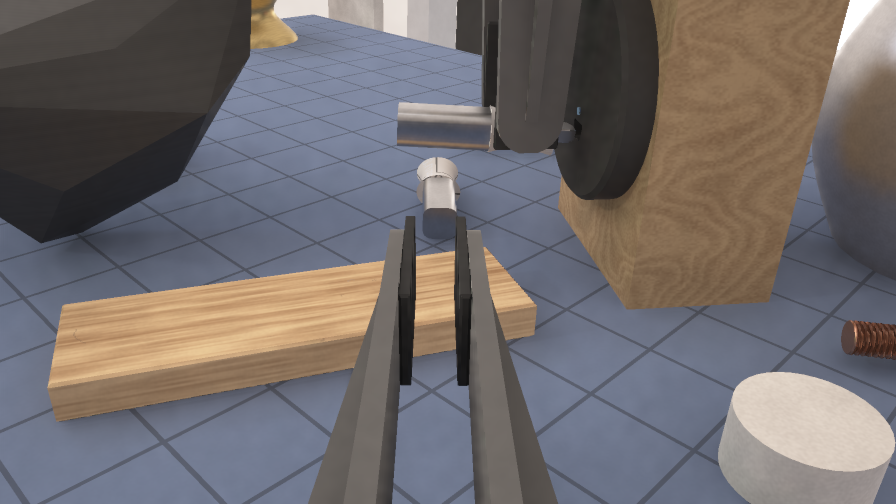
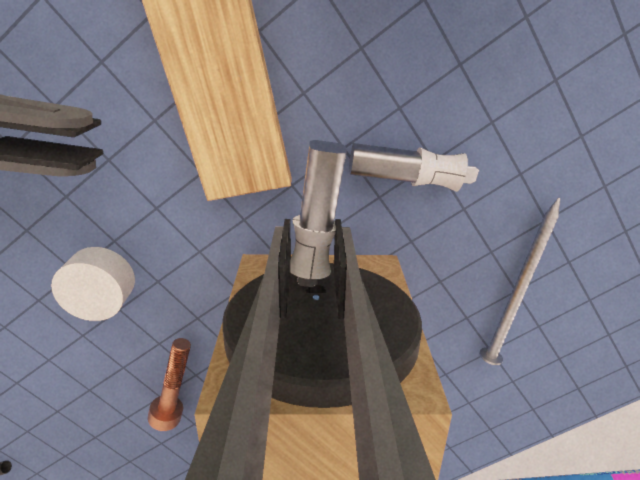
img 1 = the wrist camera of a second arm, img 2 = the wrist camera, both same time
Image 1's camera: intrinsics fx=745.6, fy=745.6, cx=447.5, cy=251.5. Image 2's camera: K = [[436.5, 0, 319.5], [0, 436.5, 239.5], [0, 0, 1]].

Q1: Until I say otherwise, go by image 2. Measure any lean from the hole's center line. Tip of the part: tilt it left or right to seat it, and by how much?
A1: Right by 7.3°
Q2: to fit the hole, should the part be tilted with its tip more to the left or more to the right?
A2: right
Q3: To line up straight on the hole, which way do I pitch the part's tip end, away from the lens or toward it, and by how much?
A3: Toward the lens, 1.7°
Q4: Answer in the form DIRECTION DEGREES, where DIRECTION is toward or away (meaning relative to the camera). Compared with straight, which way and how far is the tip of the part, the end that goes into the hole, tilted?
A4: away 1.7
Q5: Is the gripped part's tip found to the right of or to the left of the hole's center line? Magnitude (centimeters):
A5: left, 0.30 cm
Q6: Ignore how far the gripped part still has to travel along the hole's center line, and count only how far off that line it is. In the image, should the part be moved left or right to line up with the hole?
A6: Right
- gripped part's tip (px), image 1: (573, 133)
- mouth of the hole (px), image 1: (577, 130)
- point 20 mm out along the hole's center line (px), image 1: (502, 131)
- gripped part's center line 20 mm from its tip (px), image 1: (496, 129)
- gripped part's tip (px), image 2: (306, 283)
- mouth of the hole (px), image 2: (315, 289)
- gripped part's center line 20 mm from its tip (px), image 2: (315, 228)
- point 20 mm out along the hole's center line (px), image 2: (316, 233)
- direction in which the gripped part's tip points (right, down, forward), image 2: [-0.14, 0.87, 0.48]
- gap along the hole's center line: 0.20 cm
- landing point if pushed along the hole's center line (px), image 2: (306, 289)
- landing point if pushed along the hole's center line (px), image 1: (580, 133)
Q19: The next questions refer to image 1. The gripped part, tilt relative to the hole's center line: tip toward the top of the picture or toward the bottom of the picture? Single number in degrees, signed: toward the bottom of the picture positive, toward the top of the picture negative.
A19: 3.9
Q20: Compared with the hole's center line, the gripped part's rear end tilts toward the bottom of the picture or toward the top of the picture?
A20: up
